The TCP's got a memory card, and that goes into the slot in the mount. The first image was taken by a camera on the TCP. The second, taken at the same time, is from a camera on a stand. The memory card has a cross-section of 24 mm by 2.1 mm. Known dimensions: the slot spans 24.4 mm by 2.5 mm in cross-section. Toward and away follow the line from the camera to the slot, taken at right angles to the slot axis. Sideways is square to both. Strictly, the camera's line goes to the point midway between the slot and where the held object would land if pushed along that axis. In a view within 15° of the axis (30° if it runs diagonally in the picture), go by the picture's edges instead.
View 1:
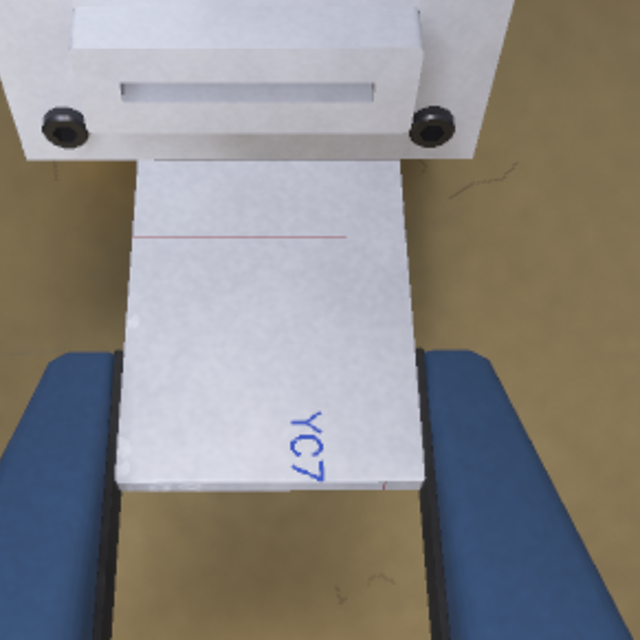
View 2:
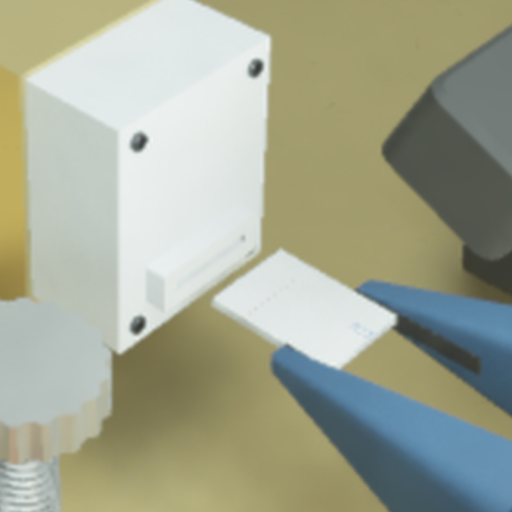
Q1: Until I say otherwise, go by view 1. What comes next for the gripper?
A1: Move the memory card 0.20 cm left. Then guide it straight in.
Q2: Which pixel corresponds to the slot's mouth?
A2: (247, 92)
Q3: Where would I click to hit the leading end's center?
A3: (269, 166)
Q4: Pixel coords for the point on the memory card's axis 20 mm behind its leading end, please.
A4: (269, 353)
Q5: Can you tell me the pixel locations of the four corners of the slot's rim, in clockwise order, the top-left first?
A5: (119, 83), (375, 82), (373, 102), (123, 102)
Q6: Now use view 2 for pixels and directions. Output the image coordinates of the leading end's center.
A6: (246, 277)
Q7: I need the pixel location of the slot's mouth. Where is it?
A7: (211, 262)
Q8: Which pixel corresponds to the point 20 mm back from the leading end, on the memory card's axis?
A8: (317, 319)
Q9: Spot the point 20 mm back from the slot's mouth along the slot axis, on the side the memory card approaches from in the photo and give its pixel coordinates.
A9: (280, 303)
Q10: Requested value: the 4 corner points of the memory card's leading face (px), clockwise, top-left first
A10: (212, 298), (280, 249), (279, 256), (212, 305)
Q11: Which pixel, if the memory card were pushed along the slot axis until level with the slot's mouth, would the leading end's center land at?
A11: (216, 259)
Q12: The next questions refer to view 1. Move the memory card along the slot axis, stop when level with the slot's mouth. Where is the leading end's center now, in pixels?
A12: (268, 96)
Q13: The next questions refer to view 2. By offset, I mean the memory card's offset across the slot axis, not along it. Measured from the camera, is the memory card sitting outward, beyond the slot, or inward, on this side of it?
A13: Outward
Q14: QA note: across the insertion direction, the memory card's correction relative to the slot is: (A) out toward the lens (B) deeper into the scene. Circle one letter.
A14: A
